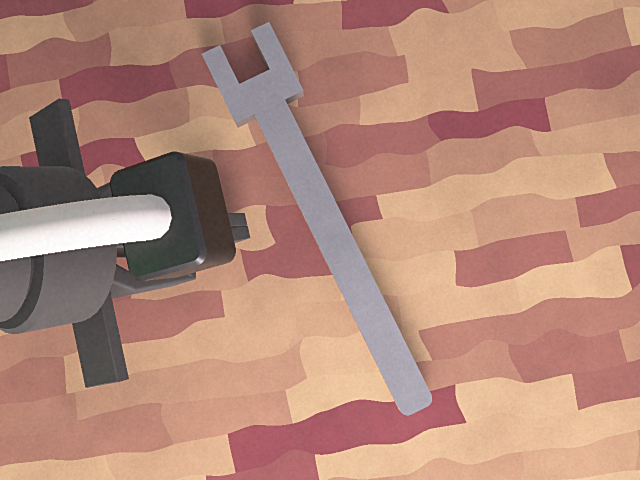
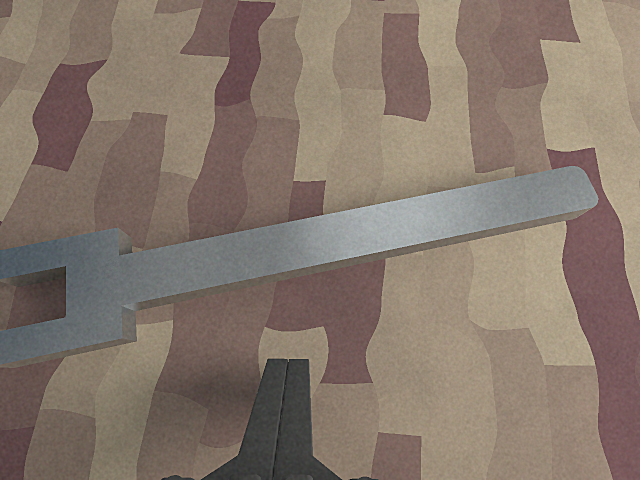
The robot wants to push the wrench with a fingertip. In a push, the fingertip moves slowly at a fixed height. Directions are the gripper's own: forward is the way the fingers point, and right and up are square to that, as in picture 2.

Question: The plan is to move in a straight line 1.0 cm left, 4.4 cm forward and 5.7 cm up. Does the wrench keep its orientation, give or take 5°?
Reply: No.
